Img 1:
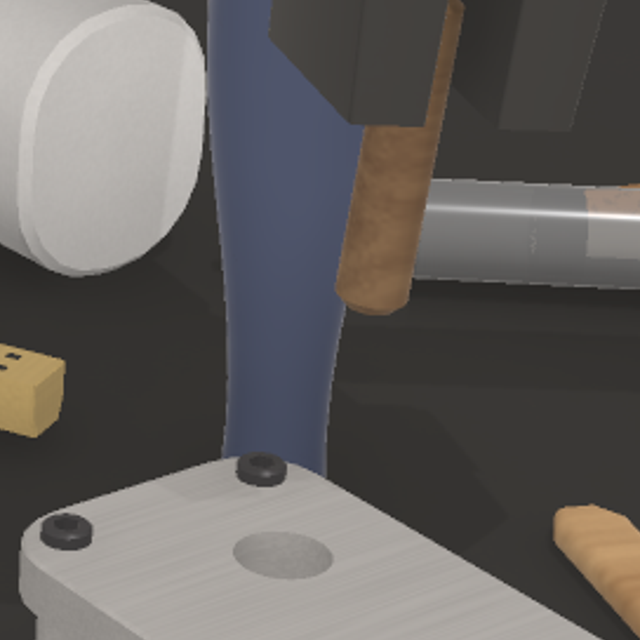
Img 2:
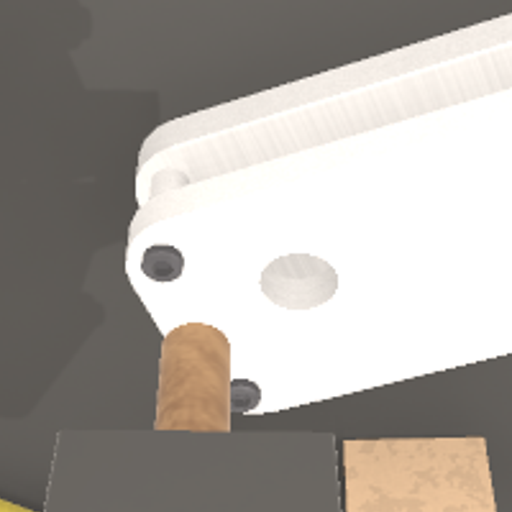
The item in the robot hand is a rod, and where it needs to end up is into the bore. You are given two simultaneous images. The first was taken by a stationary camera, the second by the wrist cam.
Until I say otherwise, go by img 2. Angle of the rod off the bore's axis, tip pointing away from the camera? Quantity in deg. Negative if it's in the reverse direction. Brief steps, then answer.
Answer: If it were straight, the rod would be seen about 47° from end-on
It's seen about 41° from end-on
Its rear end leans 47 - 41 = 6° closer to the camera, so its tip points farther from the camera
=> +6
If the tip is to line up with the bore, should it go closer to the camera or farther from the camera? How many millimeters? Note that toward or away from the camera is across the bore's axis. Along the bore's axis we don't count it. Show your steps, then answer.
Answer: Img 2: tip at (196, 341), bore at (298, 282)
Img 1: tip at (369, 305), bore at (283, 555)
Let g be the gap along the axis, d the offset away from img 2's camera, and s the offset to the right in img 2
s ≈ -11.4 mm
In img 2 it looks 6.0 mm out along the axis: 0.7 g + 0.71 d + 0.04 s = 6.0
In img 1 it looks 25.2 mm out along the axis: 0.88 g - 0.17 d - 0.44 s = 25.2
Solving: g = 20.7 mm, d = -11.4 mm
=> Farther, 11.4 mm
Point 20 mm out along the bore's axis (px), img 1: (296, 369)
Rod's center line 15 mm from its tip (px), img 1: (395, 165)
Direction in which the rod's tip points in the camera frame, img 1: [-0.11, 0.93, 0.36]
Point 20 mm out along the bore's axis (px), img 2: (301, 410)
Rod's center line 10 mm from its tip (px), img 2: (193, 409)
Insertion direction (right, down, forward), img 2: [0.04, -0.58, 0.81]
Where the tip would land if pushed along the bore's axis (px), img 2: (204, 209)
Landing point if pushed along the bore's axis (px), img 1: (353, 492)
